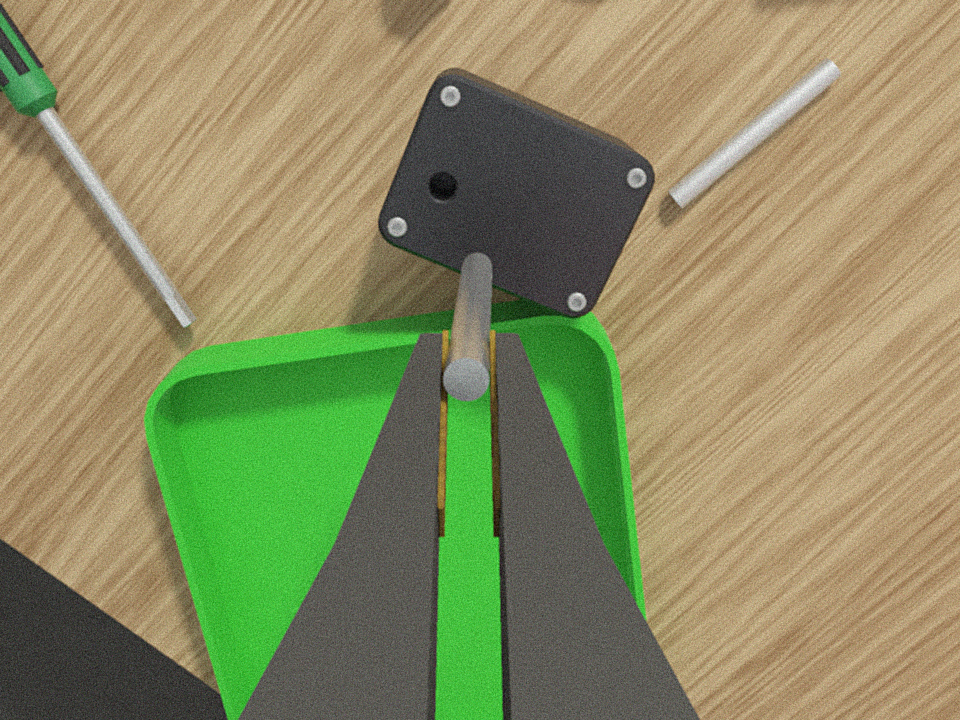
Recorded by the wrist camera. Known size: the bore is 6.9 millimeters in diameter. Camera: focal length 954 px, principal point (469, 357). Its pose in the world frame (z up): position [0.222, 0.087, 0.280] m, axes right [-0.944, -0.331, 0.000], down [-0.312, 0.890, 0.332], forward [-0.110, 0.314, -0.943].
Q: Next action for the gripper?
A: Shift the held round peg 8 mm left and 9 mm up in the image. Then push it straight in.

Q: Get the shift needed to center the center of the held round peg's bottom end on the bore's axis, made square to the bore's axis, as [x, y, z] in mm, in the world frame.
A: [10.8, -5.2, 0.0]

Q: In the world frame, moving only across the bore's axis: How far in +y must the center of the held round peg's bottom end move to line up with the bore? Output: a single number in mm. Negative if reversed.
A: -5

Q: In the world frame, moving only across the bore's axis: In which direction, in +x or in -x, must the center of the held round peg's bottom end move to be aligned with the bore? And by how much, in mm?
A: +x, 11 mm

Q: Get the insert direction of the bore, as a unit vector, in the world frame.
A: [0.00, 0.00, -1.00]

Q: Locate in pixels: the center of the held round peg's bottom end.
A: (477, 267)

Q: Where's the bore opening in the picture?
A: (442, 187)

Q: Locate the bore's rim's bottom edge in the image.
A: (442, 201)

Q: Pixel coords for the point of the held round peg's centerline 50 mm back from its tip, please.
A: (470, 334)

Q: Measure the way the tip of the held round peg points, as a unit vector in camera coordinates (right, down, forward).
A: [0.03, -0.30, 0.95]

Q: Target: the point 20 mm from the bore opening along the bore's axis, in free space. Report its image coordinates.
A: (440, 201)

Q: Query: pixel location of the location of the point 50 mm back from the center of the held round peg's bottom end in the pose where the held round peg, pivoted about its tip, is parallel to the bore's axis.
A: (479, 344)

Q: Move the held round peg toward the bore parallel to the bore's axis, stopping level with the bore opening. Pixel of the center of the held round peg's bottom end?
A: (475, 221)
